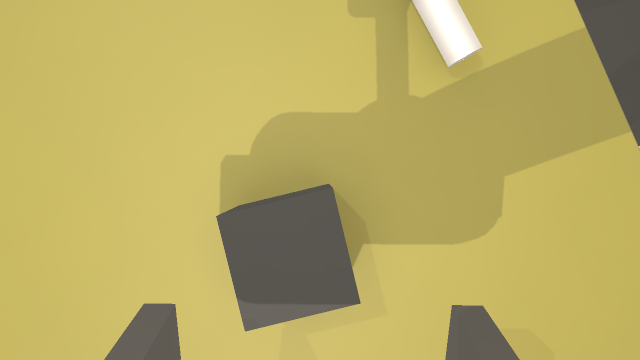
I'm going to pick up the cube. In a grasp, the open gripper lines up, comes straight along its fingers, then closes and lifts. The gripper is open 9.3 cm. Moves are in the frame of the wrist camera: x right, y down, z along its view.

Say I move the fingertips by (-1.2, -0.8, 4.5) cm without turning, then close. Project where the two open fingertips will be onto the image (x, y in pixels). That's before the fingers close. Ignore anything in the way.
(187, 275) and (389, 276)

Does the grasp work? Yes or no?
No
